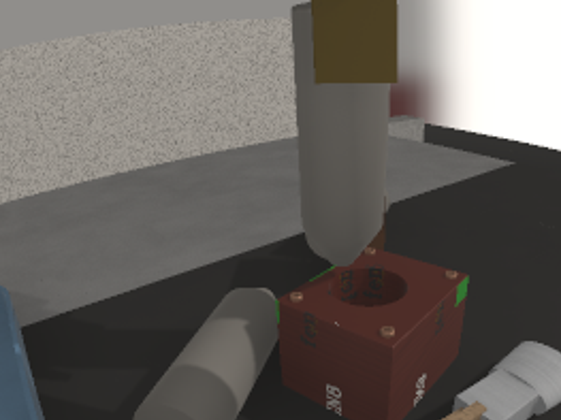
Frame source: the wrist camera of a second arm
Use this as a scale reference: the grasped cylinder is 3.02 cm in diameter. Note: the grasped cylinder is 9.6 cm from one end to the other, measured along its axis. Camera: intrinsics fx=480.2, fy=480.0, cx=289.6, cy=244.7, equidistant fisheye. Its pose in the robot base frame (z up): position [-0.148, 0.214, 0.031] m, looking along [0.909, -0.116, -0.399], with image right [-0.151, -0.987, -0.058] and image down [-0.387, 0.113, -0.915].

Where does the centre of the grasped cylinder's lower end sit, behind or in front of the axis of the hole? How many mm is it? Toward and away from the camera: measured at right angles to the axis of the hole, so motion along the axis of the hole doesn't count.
Behind, 10 mm
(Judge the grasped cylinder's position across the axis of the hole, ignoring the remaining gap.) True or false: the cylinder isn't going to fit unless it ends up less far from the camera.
True
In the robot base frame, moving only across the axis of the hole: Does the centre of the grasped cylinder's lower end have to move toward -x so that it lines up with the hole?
Yes
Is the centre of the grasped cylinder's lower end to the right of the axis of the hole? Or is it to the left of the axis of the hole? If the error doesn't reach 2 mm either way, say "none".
Left
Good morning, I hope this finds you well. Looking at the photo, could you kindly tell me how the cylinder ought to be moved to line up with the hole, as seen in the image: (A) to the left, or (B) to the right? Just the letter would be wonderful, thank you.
B
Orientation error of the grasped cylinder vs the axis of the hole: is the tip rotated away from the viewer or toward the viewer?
Away
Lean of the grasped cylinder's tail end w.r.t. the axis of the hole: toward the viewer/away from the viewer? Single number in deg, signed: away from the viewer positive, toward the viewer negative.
-13
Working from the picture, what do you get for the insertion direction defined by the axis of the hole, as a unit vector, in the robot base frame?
[0.00, 0.00, -1.00]
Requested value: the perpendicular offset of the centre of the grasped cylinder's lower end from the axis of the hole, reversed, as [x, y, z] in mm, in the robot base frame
[-12.2, -7.3, 0.0]
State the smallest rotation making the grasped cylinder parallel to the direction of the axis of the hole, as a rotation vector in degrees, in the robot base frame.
[2, 13, 0]
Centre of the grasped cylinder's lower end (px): (341, 258)
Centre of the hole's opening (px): (368, 285)
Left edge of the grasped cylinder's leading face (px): (328, 258)
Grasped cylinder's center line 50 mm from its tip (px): (342, 141)
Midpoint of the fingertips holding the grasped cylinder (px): (350, 79)
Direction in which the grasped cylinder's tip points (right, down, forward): [0.05, 0.80, 0.60]
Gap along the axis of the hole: 7 mm
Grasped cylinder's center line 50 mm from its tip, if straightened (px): (338, 131)
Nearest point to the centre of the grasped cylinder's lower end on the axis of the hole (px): (368, 269)
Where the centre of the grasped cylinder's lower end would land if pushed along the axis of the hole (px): (341, 274)
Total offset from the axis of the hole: 14 mm
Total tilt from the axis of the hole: 13°
